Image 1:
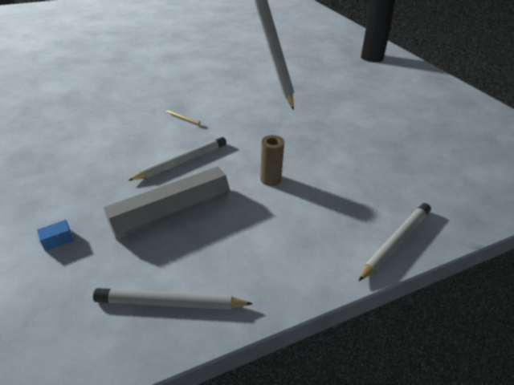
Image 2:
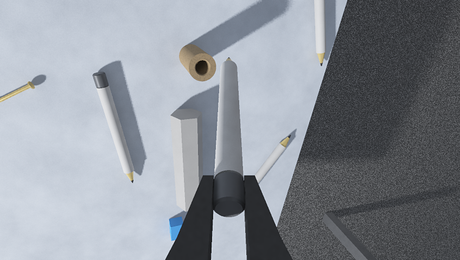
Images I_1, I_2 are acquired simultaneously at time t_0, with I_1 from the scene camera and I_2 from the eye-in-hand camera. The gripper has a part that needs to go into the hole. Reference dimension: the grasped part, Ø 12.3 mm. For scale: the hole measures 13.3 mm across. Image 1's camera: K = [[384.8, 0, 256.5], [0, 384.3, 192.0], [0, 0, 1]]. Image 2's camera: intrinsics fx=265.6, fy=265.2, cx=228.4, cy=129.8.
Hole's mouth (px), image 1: [273, 141]
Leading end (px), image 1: [293, 110]
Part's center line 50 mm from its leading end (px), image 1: [279, 64]
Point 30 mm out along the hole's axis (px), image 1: [274, 118]
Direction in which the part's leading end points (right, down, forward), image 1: [0.32, 0.79, 0.52]
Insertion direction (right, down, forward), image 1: [-0.02, 0.75, 0.67]
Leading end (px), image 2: [228, 57]
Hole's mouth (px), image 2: [202, 67]
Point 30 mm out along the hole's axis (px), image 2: [211, 75]
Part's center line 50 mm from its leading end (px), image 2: [228, 89]
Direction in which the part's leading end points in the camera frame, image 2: [0.00, -0.62, 0.79]
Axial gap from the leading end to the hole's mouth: 41.2 mm
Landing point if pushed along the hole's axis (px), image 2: [214, 49]
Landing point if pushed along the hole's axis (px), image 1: [290, 142]
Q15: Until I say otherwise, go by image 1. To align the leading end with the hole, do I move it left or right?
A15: Left
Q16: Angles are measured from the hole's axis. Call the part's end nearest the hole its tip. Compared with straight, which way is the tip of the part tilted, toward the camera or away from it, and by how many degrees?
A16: Toward the camera, 7°
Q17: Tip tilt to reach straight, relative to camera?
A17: 7° away from the camera.
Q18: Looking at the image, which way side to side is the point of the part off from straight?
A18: Right
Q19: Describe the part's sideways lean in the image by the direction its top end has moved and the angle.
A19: Left, 21°
